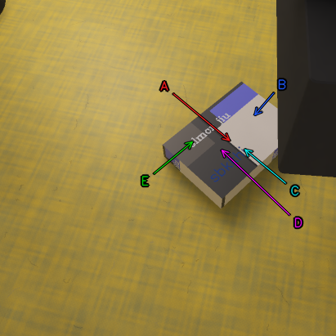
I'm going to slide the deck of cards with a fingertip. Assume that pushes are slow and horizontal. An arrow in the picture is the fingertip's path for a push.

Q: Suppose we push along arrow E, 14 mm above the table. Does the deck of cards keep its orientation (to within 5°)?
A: No
